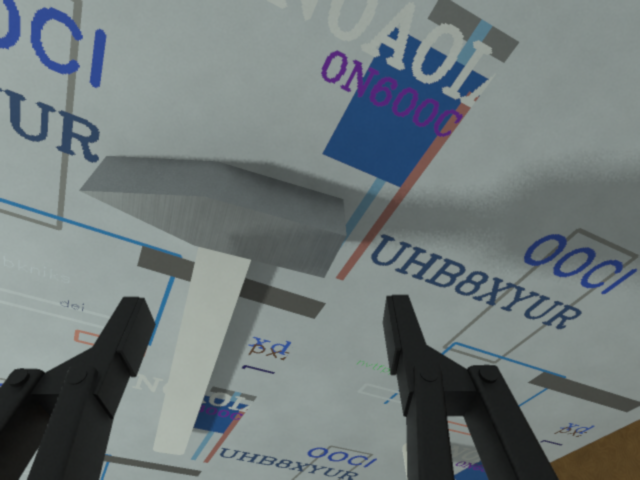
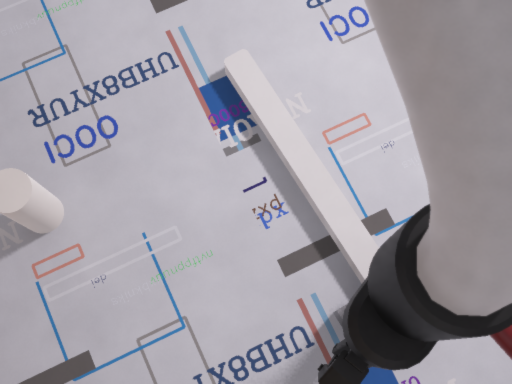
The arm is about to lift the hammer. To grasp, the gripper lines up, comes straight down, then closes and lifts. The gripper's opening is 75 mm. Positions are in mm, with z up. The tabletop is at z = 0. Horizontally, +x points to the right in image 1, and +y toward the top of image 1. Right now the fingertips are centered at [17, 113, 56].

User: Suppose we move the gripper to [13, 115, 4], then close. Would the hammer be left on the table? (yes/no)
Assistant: yes
